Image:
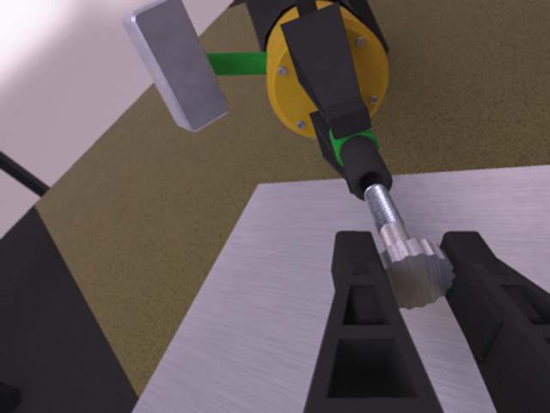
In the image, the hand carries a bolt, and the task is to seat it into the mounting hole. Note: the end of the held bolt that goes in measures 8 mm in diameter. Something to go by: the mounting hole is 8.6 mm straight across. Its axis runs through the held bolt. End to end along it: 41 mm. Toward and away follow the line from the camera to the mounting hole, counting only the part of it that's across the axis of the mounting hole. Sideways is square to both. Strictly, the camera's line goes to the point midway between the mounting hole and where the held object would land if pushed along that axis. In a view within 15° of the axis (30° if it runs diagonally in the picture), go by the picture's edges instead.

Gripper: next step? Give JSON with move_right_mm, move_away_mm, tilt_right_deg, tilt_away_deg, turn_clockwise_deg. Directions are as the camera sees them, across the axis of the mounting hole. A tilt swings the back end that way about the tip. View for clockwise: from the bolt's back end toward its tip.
{"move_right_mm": 0.1, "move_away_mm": -0.1, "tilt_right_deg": 0, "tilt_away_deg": 0, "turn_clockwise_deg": 0}
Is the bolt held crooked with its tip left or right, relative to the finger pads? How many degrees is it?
0 degrees
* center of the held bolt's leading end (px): (375, 193)
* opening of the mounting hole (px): (372, 185)
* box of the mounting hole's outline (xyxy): [359, 174, 384, 195]
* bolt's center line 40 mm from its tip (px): (413, 279)
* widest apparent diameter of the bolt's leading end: 24 px
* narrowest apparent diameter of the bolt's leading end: 19 px
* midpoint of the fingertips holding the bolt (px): (402, 252)
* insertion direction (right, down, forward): [-0.02, -0.56, 0.83]
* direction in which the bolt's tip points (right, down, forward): [-0.03, -0.56, 0.83]
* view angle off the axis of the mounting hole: 34 degrees
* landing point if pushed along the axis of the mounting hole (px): (372, 185)
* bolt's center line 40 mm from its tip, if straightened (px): (413, 279)
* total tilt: 0 degrees
